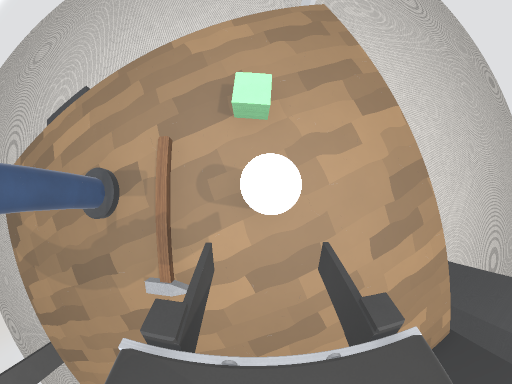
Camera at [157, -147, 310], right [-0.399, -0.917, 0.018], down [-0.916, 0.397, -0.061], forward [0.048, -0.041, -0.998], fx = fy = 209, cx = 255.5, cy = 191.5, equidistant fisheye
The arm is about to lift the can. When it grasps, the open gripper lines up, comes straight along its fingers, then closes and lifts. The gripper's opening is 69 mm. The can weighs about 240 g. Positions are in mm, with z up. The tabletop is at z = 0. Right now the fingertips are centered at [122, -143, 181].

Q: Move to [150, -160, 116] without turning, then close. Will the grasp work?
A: Yes

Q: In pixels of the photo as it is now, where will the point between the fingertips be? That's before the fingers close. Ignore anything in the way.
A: [267, 205]

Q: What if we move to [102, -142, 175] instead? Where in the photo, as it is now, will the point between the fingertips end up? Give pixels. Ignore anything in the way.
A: [277, 281]

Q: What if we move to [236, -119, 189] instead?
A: [166, 111]

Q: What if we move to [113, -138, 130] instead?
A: [262, 254]

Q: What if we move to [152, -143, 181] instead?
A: [248, 215]
